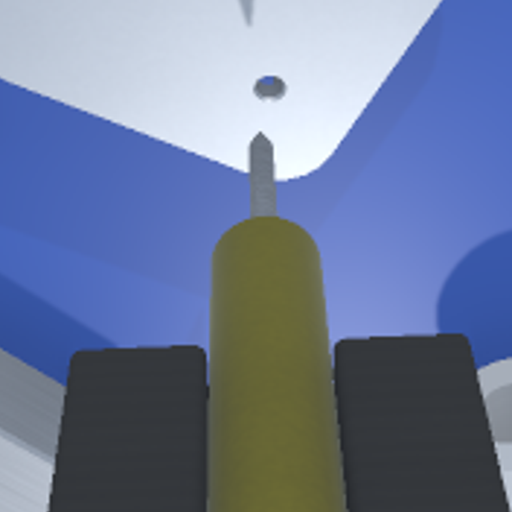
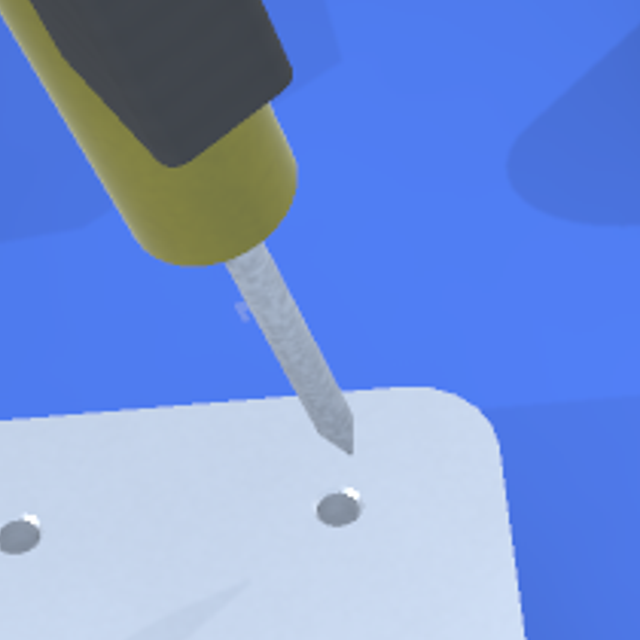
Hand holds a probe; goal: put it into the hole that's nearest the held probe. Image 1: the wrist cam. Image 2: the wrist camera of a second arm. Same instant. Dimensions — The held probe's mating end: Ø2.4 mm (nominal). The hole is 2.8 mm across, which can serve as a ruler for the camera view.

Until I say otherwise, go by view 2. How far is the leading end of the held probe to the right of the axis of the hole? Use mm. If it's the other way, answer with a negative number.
1
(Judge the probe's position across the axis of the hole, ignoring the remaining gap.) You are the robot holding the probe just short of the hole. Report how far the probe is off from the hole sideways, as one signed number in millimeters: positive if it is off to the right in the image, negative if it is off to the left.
+1 mm
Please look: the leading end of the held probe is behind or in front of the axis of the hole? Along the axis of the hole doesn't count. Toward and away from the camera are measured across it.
In front
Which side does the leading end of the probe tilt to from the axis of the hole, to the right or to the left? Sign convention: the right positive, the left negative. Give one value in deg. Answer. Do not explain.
13
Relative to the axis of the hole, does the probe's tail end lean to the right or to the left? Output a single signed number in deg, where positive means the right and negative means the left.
-13
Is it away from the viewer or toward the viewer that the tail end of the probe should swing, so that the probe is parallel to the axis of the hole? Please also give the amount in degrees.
8° away
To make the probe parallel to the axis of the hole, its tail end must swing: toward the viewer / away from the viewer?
Away
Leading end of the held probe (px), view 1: x=260, y=132
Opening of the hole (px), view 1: x=269, y=88
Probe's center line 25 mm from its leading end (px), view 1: x=265, y=254
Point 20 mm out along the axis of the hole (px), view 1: x=277, y=222
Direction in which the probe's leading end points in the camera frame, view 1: [-0.01, -0.40, 0.91]
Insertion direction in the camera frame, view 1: [-0.03, -0.63, 0.78]
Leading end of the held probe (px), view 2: x=350, y=452
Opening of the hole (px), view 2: x=337, y=506
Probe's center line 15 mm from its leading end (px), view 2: x=279, y=319
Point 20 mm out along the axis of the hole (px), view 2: x=315, y=290
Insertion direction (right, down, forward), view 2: [0.02, 0.55, 0.84]
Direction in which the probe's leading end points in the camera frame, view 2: [0.23, 0.40, 0.89]
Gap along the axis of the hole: 6 mm
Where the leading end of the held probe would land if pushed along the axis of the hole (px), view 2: x=356, y=513
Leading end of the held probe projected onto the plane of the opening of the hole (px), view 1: x=258, y=94
